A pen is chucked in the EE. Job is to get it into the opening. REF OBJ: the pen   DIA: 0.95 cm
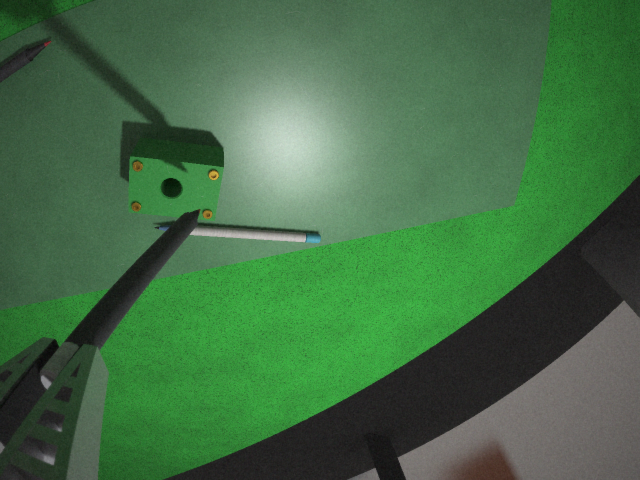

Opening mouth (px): (171, 188)
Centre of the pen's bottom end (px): (199, 209)
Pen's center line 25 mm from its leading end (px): (184, 225)
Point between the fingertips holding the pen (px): (74, 354)
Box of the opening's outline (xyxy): [160, 178, 181, 198]
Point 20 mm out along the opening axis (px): (167, 205)
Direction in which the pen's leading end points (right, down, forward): [-0.01, -0.39, 0.92]
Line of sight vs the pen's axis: 26 degrees
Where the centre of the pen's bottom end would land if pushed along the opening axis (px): (201, 186)
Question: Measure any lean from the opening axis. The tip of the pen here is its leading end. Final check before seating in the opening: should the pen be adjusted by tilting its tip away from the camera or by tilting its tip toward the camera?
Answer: It should be adjusted by tilting its tip 10° toward the camera.
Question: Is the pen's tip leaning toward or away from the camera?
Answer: It's leaning away from the camera.
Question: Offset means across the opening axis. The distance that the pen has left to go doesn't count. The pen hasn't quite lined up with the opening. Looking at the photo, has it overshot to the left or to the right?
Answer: It has overshot to the right.
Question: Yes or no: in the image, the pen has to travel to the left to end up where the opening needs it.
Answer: Yes
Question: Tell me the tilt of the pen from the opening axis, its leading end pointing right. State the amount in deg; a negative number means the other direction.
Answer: 18
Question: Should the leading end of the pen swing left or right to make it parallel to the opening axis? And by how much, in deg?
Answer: 18 degrees left
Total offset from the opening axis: 19.5 mm
